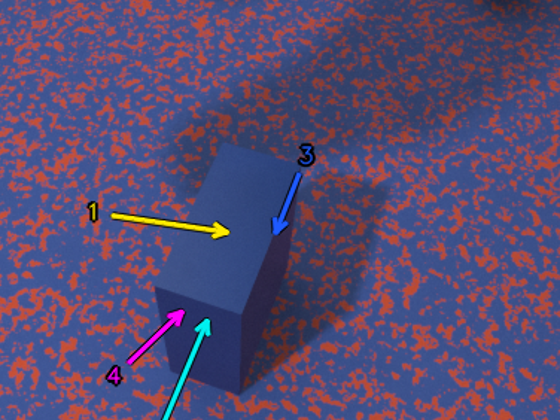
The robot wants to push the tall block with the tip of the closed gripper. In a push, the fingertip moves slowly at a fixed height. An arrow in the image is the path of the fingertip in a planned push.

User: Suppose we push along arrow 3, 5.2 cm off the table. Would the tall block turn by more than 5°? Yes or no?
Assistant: Yes
